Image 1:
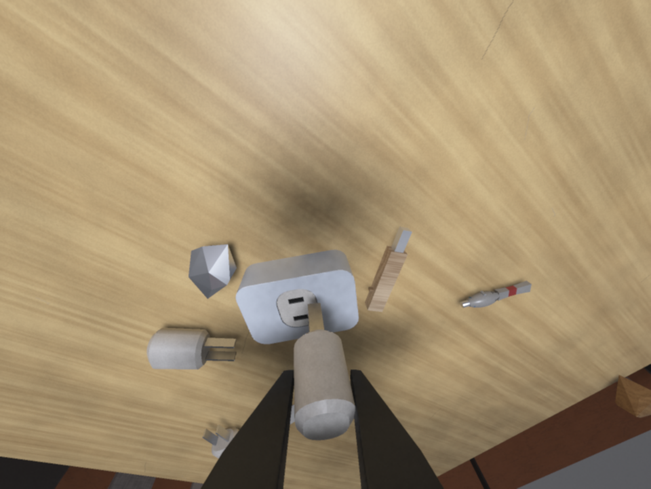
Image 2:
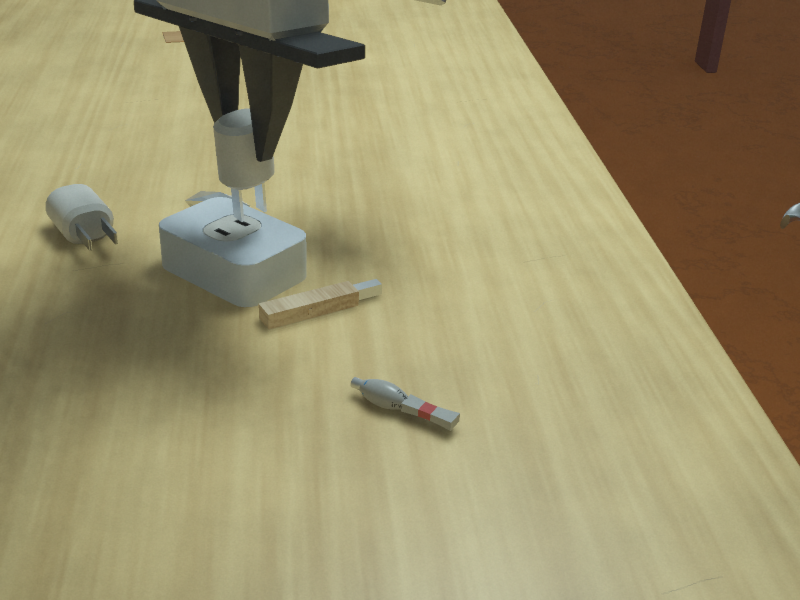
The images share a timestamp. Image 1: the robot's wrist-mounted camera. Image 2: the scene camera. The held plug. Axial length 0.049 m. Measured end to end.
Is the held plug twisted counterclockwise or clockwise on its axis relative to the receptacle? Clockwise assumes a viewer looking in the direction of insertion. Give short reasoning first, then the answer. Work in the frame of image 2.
Across its tip, its midline runs from (237, 220) to (262, 209)
Matched to the receptacle, that would run from (239, 220) to (261, 208)
So it's rolled about 9° clockwise
Final answer: clockwise

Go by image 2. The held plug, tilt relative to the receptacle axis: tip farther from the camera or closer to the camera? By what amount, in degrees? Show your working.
Tip at (250, 214)
30 mm back along its center line: (245, 156)
If it were straight, that would be at (248, 154)
The difference has a component of 1.9 px closer to the camera
At about 0.91 px/mm, that's 1.9 / 0.91 = 2.1 mm
Its rear end leans asin(2.1 / 30) = 4° that way, so its tip points farther from the camera
Final answer: farther, 4 degrees

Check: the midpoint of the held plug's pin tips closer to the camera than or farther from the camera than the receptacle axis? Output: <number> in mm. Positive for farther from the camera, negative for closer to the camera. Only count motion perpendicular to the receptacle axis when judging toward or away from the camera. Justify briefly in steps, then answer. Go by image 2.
Image 2: tip at (250, 214), receptacle at (232, 227)
Image 1: tip at (314, 312), receptacle at (298, 309)
Let g be the gap along the axis, d the offset away from image 2's camera, and s the offset to the right in image 2
s ≈ 8.6 mm
In image 2 it looks 5.5 mm out along the axis: 0.89 g + 0.46 d = 5.5
In image 1 it looks 7.9 mm across the axis (right is positive): -0.86 d + 0.51 s = 7.9
Solving: g = 8.3 mm, d = -4.1 mm
Final answer: -4.1

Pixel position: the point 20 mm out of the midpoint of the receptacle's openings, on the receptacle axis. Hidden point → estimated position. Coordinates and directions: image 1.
(298, 339)

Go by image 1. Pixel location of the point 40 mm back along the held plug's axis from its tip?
(323, 397)

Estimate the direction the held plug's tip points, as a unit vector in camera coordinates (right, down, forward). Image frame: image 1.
[-0.12, -0.53, 0.84]

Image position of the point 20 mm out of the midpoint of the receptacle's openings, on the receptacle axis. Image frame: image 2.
(230, 188)

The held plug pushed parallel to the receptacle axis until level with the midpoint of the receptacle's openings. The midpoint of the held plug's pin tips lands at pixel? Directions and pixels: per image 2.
(251, 230)

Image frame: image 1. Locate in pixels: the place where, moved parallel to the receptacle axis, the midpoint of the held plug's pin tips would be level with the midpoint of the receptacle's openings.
(313, 301)

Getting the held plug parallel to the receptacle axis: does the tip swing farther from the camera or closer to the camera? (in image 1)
farther

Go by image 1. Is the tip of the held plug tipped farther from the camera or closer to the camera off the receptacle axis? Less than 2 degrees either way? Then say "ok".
closer
